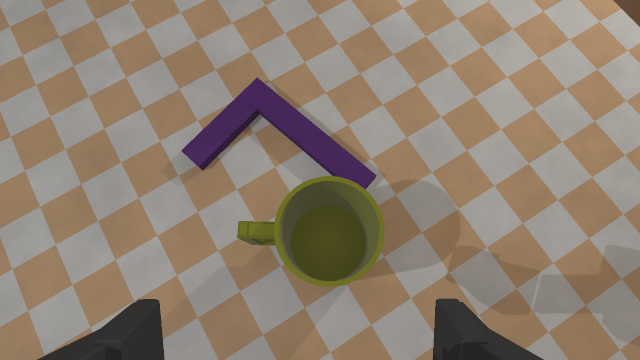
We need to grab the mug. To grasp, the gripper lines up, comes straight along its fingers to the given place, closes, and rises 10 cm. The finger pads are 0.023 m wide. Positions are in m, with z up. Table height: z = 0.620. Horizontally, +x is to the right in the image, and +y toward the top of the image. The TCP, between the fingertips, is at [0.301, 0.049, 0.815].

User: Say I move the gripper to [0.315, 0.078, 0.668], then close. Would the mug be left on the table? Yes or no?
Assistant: No

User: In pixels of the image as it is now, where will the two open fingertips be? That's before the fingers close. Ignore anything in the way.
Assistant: [266, 265] and [394, 264]

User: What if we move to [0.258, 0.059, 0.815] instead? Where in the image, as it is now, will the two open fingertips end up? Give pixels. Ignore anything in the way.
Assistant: [49, 302] and [312, 302]

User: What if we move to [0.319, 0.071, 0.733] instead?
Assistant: [256, 272] and [422, 272]

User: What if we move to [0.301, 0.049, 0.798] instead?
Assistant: [180, 326] and [421, 326]
